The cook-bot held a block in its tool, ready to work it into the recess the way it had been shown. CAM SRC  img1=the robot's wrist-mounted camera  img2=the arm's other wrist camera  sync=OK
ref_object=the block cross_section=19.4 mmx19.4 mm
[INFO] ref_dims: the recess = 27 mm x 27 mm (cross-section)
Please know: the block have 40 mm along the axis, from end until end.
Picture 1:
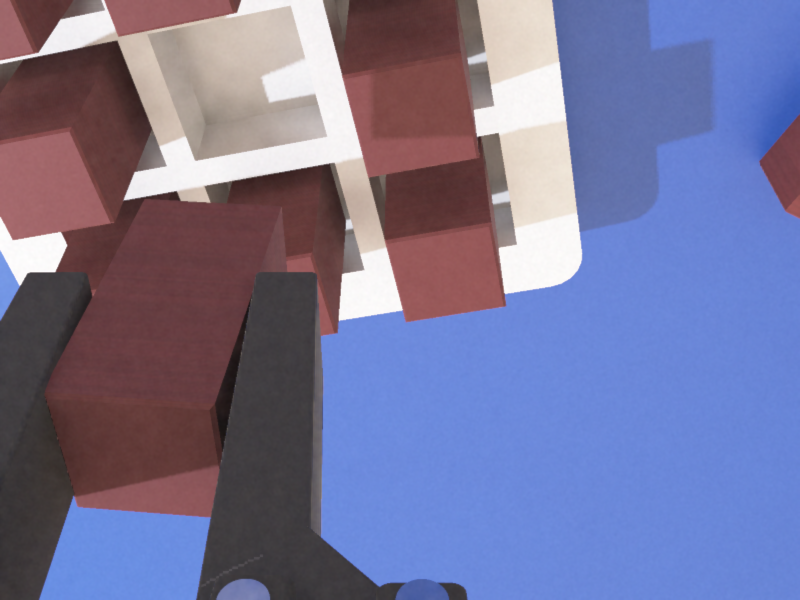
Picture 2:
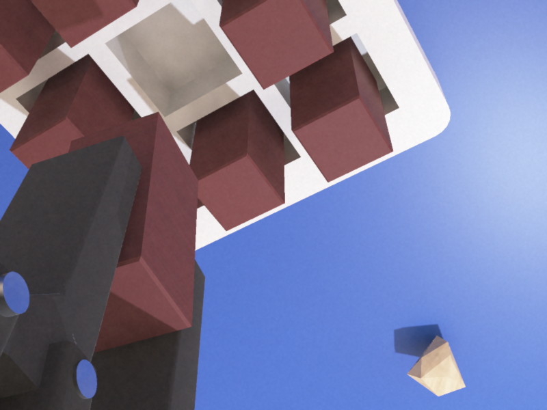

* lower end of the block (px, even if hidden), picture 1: (221,256)
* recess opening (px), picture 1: (240,87)
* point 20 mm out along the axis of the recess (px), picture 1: (226,139)
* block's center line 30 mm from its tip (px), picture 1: (164,400)
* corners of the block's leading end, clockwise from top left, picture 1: (150,200), (278,207), (288,309), (168,301)
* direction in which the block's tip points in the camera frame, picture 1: [0.10, -0.62, 0.78]
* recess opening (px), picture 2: (174,58)
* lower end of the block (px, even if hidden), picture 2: (137,159)
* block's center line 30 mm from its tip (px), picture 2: (121,265)
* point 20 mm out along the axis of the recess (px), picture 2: (165,94)
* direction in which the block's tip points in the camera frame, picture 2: [-0.05, -0.68, 0.73]
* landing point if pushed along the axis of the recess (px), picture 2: (168,45)
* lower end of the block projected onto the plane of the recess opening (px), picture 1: (261,87)
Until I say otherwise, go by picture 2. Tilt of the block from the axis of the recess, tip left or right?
left
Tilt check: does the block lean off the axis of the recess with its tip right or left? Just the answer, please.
left
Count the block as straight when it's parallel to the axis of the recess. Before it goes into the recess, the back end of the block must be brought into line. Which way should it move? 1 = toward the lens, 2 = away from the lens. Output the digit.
1
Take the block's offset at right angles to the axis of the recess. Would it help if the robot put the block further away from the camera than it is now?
Yes
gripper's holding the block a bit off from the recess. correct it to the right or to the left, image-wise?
to the right
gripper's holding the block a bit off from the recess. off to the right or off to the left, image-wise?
to the left
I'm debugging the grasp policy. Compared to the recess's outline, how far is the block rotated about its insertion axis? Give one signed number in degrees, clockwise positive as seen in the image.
12°
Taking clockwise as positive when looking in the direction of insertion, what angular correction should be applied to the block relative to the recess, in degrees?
-12°
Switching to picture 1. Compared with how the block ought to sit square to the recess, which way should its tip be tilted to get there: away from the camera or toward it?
Away from the camera
